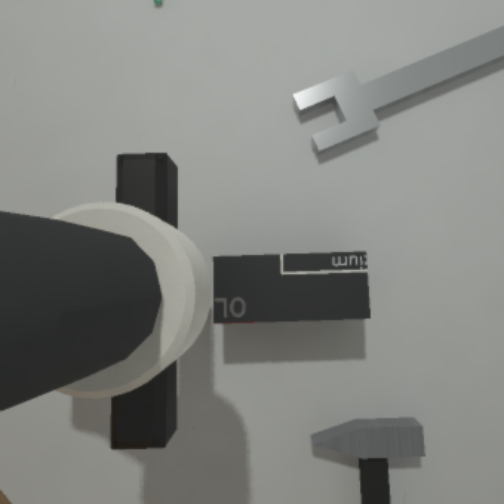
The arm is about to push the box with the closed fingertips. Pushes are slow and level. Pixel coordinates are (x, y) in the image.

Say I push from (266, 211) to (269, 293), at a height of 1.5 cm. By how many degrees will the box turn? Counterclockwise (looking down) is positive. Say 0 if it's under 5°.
34
